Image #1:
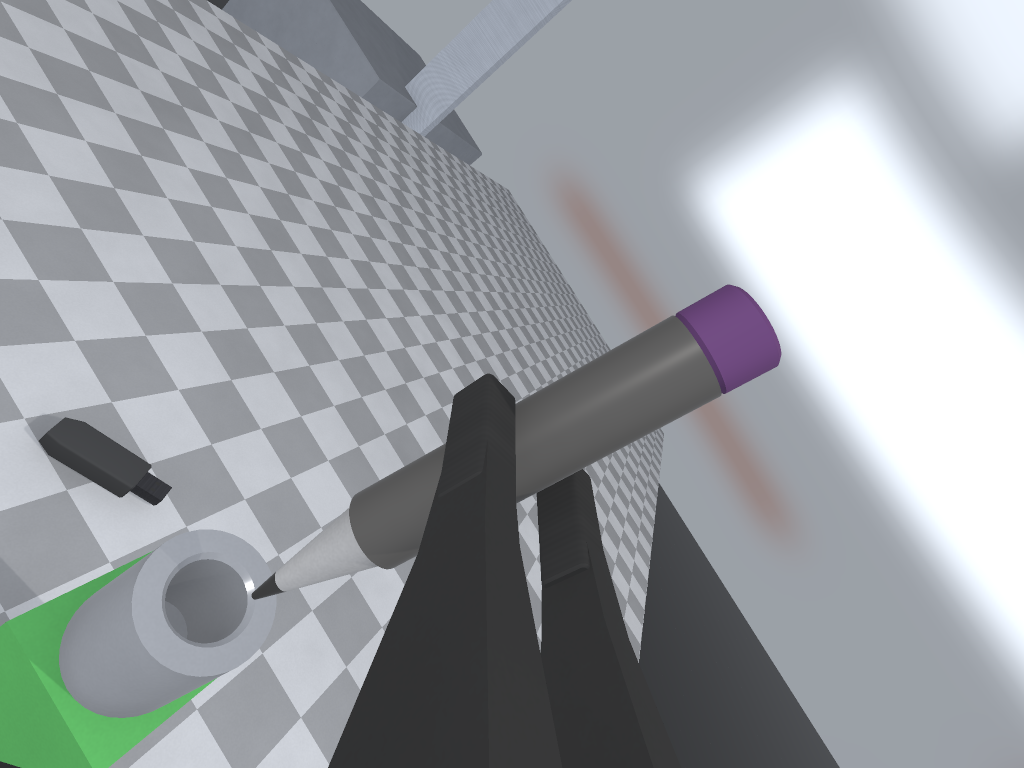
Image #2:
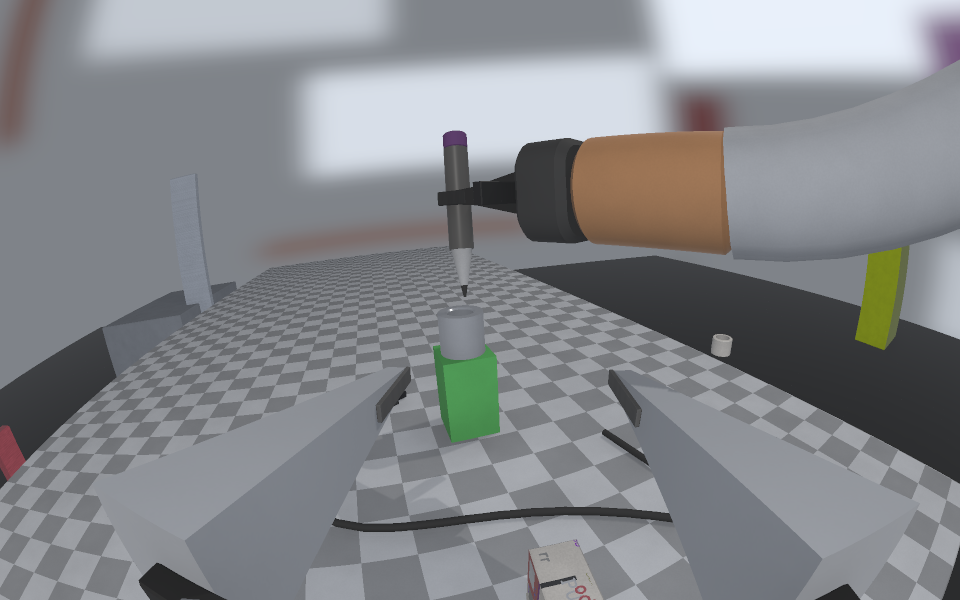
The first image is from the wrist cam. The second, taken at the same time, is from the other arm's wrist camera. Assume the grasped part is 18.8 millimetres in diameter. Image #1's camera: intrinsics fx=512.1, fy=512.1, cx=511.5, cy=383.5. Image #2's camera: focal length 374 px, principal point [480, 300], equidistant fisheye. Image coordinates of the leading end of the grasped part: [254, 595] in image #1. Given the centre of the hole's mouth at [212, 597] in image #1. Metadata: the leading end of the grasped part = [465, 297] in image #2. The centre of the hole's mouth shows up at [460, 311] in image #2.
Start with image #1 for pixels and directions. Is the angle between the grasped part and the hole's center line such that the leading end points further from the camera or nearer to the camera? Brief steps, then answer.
Leading end at [254, 595]
50 mm back along its center line: [427, 501]
If it were straight, that would be at [403, 507]
The difference has a component of 26.1 px further from the camera
At about 2.84 px/mm, that's 26.1 / 2.84 = 9.2 mm
Its rear end leans asin(9.2 / 50) = 11° that way, so its leading end points nearer to the camera
Final answer: Nearer
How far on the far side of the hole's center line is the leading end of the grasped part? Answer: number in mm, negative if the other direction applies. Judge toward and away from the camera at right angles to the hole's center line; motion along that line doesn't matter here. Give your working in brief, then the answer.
Image #1: leading end at [254, 595], hole at [212, 597]
Image #2: leading end at [465, 297], hole at [460, 311]
Let g be the gap along the axis, d the offset away from image #1's camera, and s the offset downward in image #1
s ≈ 5.0 mm
In image #1 it looks 7.4 mm out along the axis: 0.56 g + 0.83 d - 0.02 s = 7.4
In image #2 it looks 10.6 mm out along the axis: 0.96 g + 0.28 d + 0.05 s = 10.6
Solving: g = 10.1 mm, d = 2.2 mm
Final answer: +2.2
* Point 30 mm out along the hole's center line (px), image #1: [290, 548]
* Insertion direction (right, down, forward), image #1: [-0.79, 0.51, 0.34]
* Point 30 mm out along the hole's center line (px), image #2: [457, 272]
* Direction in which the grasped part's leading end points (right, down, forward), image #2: [0.07, 1.00, 0.07]
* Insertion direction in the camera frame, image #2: [0.06, 0.97, 0.26]
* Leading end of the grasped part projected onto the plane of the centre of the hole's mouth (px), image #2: [465, 309]
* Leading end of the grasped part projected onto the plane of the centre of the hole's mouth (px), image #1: [229, 611]
